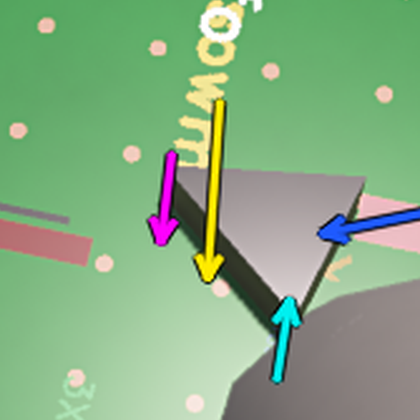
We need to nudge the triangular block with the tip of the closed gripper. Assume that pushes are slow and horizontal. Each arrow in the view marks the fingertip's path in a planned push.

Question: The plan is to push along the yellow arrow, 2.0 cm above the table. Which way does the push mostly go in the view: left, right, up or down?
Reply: down

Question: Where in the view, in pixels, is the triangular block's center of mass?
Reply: (272, 235)

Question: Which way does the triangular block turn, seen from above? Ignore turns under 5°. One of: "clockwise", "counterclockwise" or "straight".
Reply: counterclockwise
